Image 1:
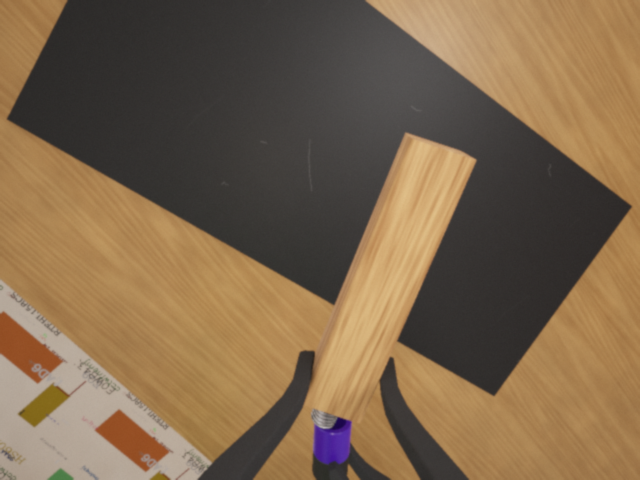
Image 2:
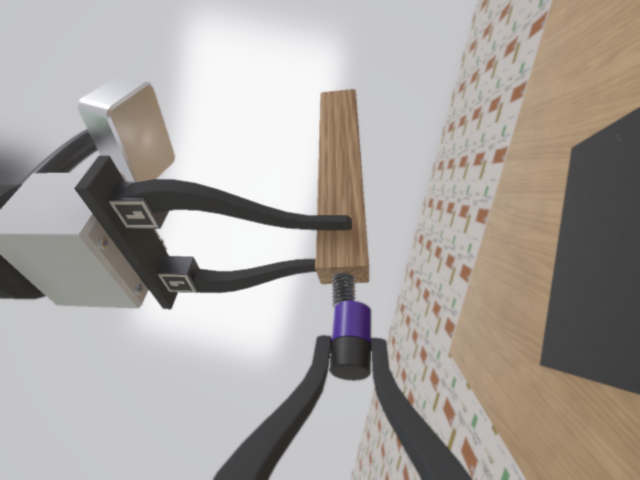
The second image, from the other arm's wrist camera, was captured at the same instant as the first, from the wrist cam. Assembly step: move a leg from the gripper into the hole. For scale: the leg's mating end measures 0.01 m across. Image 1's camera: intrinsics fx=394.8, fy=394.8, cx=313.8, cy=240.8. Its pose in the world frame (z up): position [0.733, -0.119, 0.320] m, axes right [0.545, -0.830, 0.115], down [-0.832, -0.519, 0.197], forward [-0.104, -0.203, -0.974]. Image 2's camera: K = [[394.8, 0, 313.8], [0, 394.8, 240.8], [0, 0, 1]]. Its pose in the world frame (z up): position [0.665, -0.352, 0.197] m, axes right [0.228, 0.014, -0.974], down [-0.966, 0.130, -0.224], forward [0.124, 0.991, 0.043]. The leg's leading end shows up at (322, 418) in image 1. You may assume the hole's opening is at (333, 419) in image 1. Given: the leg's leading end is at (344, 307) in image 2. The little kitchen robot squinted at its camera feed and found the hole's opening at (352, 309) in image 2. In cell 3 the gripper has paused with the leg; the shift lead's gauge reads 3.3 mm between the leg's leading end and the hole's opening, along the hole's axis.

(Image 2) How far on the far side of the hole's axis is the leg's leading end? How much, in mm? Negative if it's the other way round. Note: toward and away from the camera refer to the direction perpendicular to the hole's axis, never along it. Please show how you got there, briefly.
Image 2: leading end at (344, 307), hole at (352, 309)
Image 1: leading end at (322, 418), hole at (333, 419)
Let g be the gap along the axis, d the offset away from image 2's camera, and s the offset to the right in image 2
s ≈ -3.4 mm
In image 2 it looks 0.8 mm out along the axis: 0.87 g - 0.49 d - 0.01 s = 0.8
In image 1 it looks -4.0 mm across the axis (right is positive): -1.0 d - 0.06 s = -4.0
Solving: g = 3.2 mm, d = 4.2 mm
Answer: 4.2

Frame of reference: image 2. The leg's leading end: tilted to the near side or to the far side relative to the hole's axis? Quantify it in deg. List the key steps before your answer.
Leading end at (344, 307)
50 mm back along its center line: (341, 200)
If it were straight, that would be at (350, 217)
The difference has a component of 19.1 px to the near side
At about 1.46 px/mm, that's 19.1 / 1.46 = 13.1 mm
Its tail end leans asin(13.1 / 50) = 15° that way, so its leading end points to the far side
Answer: far side, 15°

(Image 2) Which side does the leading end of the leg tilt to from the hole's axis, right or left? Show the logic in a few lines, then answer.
Leading end at (344, 307)
50 mm back along its center line: (341, 200)
If it were straight, that would be at (350, 217)
The difference has a component of 9.0 px left
At about 2.11 px/mm, that's 9.0 / 2.11 = 4.3 mm
Its tail end leans asin(4.3 / 50) = 5° that way, so its leading end points right
Answer: right
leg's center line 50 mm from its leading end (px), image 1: (367, 312)
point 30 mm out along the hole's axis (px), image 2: (355, 250)
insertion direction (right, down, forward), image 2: [-0.10, 0.77, -0.63]
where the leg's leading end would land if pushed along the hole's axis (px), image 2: (343, 314)
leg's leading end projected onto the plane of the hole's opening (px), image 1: (322, 425)
